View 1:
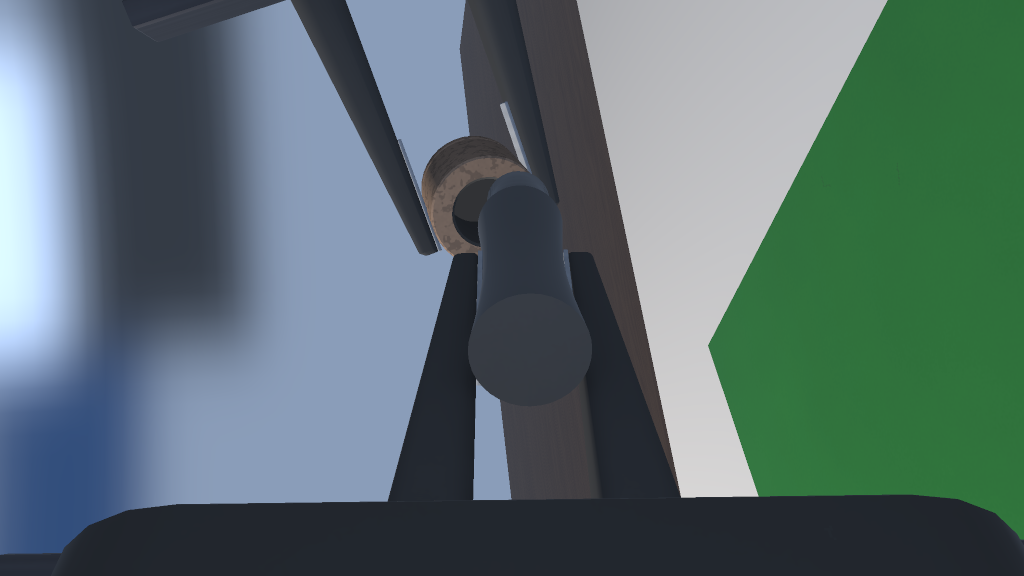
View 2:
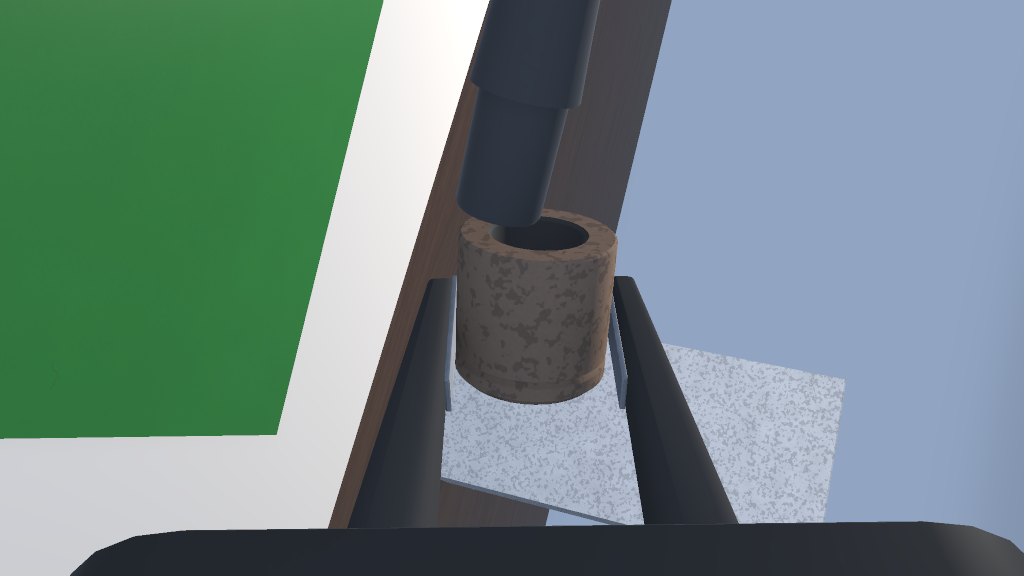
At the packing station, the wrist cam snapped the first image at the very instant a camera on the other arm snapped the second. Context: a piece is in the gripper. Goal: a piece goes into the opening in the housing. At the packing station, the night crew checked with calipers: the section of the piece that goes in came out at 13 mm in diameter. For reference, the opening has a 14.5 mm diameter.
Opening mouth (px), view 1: [488, 212]
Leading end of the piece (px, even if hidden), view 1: [518, 201]
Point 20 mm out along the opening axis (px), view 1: [505, 240]
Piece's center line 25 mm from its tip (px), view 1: [521, 237]
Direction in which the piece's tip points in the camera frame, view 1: [-0.01, -0.36, 0.93]
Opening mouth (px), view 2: [538, 232]
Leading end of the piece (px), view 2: [497, 209]
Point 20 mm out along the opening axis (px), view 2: [547, 101]
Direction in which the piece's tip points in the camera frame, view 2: [-0.22, 0.88, 0.43]
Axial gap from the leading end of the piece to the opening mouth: 4 mm
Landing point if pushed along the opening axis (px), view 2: [496, 233]
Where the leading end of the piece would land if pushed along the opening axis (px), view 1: [514, 196]
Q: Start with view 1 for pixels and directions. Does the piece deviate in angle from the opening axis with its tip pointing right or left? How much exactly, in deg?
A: 10° right
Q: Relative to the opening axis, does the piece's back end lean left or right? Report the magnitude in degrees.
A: 10° left
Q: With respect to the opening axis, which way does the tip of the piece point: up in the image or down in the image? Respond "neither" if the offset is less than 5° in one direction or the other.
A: neither
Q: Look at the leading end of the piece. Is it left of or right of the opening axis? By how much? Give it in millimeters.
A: 6 mm right
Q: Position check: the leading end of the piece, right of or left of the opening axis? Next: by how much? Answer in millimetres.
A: 6 mm right
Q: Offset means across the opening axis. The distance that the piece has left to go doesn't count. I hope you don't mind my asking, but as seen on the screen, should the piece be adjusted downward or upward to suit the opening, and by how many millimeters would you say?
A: Downward, 3 mm
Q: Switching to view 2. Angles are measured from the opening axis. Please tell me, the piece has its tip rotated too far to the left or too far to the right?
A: Too far to the left.
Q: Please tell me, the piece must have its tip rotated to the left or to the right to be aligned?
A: To the right.
